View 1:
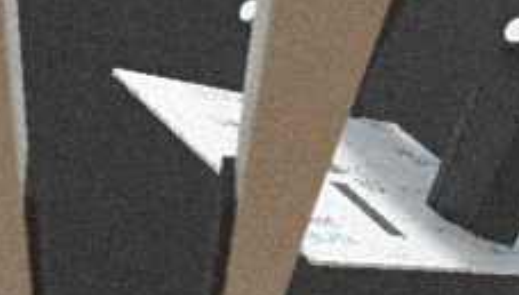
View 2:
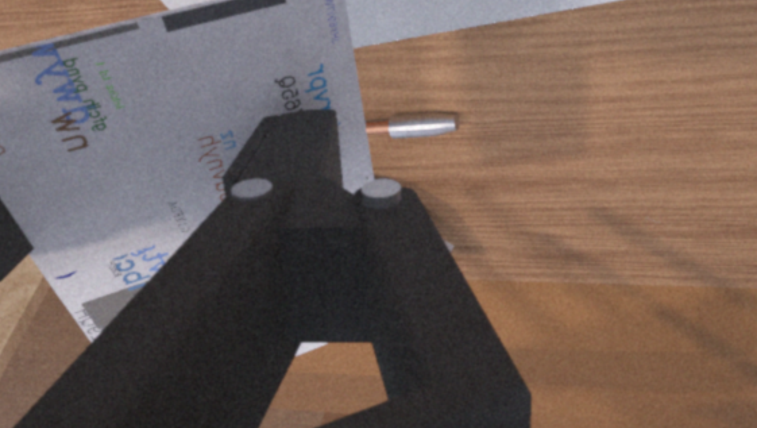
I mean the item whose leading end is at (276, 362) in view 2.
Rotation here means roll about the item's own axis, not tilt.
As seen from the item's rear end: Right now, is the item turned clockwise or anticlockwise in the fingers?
Anticlockwise
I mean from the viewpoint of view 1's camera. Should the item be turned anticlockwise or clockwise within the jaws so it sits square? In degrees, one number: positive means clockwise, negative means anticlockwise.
-26
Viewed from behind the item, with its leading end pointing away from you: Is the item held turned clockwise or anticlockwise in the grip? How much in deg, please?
Anticlockwise, 26 degrees
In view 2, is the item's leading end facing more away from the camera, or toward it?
Away
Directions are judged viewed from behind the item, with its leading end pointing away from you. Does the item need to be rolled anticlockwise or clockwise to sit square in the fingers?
Clockwise
